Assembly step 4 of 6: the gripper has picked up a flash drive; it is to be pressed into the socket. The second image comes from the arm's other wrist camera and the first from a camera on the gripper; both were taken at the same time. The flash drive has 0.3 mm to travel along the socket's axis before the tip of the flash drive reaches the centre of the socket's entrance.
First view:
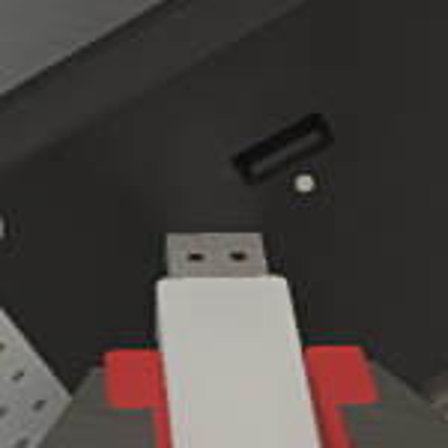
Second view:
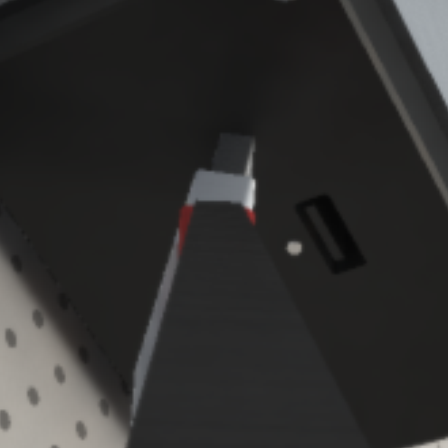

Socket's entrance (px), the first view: (283, 150)
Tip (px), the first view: (213, 247)
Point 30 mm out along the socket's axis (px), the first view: (318, 283)
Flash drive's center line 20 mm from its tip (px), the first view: (226, 341)
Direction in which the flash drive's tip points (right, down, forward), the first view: [-0.01, -0.48, 0.88]
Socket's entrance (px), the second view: (330, 234)
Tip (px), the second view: (234, 171)
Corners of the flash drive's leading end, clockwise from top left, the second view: (221, 131), (254, 135), (248, 210), (215, 205)
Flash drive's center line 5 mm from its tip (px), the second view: (229, 191)
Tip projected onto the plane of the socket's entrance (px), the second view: (235, 170)
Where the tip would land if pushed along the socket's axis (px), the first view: (213, 246)

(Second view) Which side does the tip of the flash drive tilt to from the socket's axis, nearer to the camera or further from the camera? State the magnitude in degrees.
0.5° further

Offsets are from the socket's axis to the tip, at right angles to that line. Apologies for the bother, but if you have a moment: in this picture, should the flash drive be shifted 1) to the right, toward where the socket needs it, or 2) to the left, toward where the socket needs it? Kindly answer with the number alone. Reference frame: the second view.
1

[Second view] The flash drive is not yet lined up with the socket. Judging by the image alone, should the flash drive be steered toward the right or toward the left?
Toward the right

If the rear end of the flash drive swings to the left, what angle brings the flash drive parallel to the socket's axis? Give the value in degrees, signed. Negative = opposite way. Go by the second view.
-1.3

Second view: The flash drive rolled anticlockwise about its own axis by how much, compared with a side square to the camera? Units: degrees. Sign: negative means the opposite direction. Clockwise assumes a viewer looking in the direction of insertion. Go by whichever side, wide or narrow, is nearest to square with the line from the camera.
8.0

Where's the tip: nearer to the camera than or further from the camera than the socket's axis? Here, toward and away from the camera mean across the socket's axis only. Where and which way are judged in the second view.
Nearer

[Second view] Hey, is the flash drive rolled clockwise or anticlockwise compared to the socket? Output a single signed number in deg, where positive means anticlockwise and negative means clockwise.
-31.3

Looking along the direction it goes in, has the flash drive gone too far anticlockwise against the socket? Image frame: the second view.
No
